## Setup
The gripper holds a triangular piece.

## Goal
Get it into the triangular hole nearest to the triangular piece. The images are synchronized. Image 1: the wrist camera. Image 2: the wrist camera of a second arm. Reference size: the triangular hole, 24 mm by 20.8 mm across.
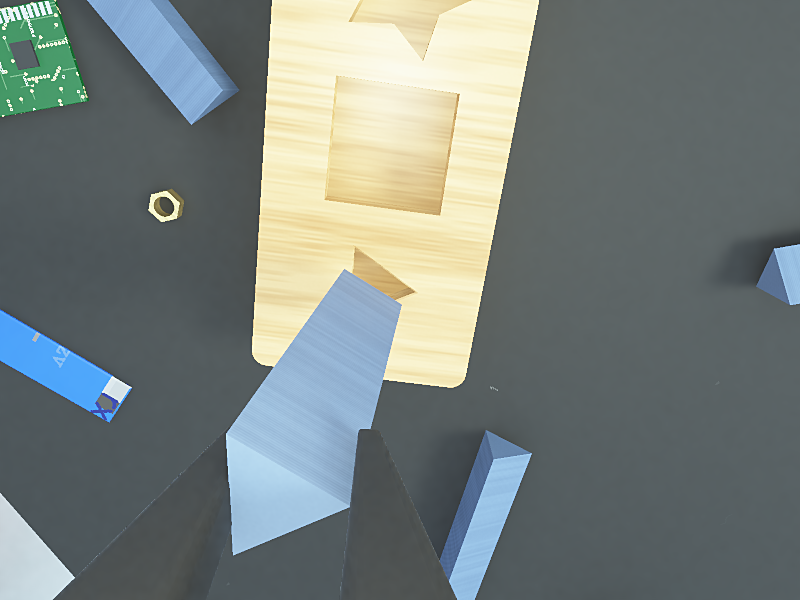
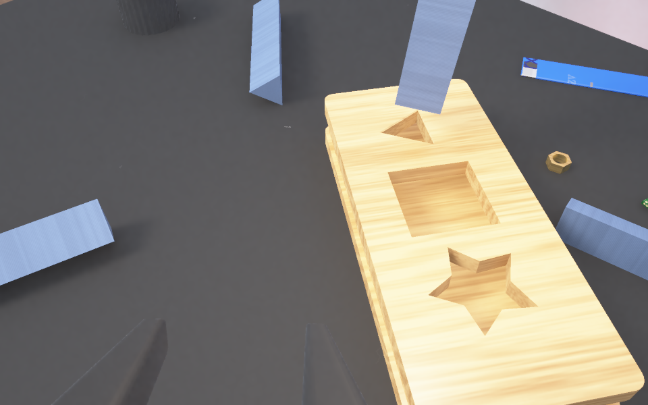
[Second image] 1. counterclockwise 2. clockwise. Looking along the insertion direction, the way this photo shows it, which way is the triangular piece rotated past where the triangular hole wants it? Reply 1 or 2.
1
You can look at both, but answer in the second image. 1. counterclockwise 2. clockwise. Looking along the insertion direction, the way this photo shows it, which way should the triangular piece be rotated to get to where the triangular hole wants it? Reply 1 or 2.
2
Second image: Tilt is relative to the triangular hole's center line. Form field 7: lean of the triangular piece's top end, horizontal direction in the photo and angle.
Right, 6°
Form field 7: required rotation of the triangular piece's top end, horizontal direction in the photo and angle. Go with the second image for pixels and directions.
Left, 6°
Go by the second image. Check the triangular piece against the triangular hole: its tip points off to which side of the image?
Left
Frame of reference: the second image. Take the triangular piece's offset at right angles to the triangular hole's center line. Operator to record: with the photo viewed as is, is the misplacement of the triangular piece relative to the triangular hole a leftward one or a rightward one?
Rightward
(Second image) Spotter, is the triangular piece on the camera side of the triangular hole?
No
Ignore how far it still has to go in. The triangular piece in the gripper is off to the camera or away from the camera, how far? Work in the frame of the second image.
Away from the camera, 1 mm.
